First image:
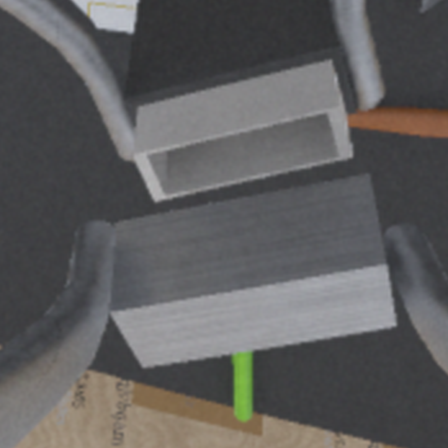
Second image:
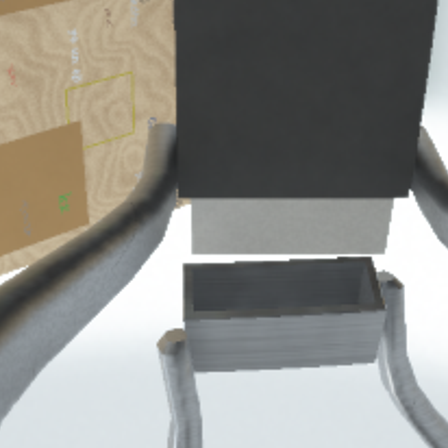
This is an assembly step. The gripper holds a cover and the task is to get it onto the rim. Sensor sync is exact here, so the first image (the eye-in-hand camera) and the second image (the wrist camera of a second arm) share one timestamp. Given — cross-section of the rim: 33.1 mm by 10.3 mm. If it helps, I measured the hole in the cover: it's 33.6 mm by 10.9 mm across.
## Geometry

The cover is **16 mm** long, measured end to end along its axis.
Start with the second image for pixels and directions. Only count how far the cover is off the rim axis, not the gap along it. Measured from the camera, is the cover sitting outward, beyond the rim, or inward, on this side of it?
Outward
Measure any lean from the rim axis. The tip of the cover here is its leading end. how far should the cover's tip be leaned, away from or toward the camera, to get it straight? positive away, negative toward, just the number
+6°
